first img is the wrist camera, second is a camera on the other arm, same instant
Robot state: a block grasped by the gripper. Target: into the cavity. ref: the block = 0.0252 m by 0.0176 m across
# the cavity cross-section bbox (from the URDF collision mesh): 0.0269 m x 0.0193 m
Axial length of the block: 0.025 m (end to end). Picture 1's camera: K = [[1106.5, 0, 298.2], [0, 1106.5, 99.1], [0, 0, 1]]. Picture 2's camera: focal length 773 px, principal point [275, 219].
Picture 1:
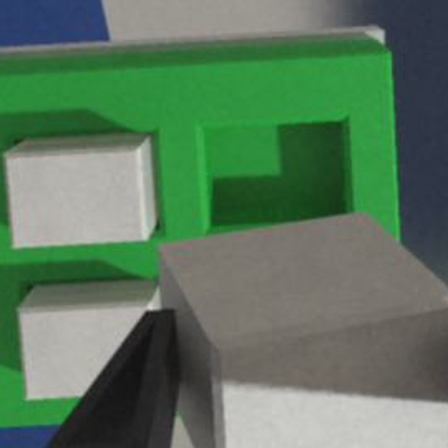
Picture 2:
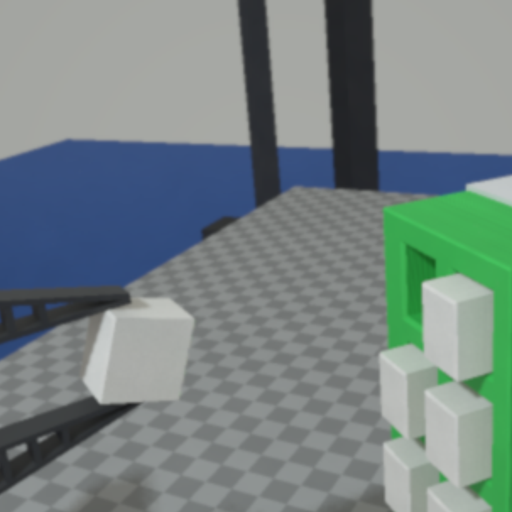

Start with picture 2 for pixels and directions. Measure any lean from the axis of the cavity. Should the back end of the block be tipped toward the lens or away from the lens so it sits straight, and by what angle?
Away from the lens, 17°

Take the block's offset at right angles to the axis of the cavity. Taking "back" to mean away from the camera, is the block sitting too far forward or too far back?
too far back

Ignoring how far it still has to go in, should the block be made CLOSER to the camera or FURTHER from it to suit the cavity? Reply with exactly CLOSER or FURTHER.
CLOSER

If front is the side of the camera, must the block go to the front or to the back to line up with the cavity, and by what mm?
To the front, 1 mm.

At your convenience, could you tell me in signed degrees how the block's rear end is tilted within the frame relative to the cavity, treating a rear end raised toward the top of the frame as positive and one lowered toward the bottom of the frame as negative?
+12°

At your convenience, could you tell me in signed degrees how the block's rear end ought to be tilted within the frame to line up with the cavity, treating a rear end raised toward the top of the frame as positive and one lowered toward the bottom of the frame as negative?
-12°

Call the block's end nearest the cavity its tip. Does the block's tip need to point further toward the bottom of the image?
No
